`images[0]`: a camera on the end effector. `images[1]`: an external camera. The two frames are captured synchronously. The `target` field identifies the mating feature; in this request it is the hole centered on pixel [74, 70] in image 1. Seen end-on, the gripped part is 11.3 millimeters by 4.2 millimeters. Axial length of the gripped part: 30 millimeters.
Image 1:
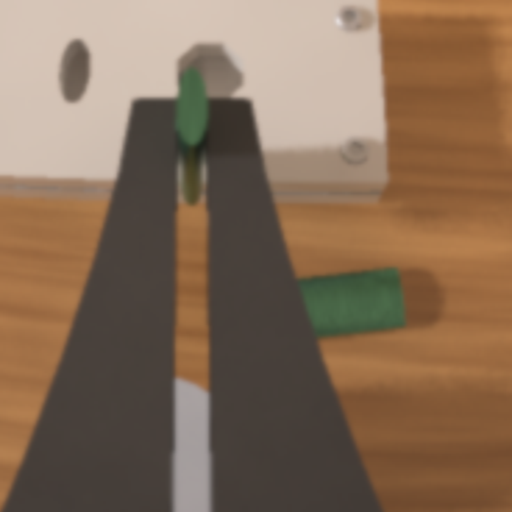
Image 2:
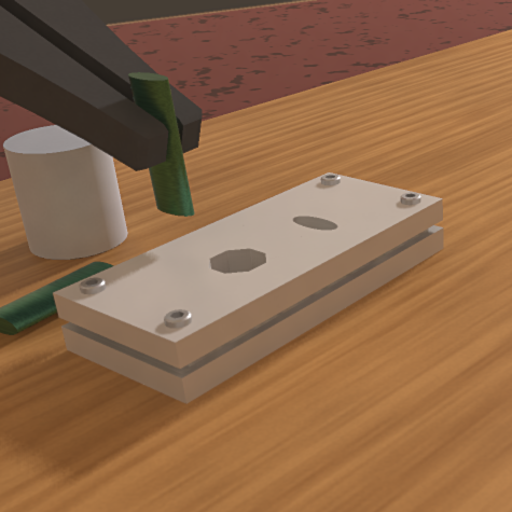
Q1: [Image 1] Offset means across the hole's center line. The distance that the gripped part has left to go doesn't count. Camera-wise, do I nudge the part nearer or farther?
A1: farther
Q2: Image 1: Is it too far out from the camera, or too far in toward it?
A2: Too far in toward the camera, 26 mm.
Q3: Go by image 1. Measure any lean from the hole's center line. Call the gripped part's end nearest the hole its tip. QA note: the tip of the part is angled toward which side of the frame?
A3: Left
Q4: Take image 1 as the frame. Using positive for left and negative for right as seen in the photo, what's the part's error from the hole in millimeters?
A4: -15 mm
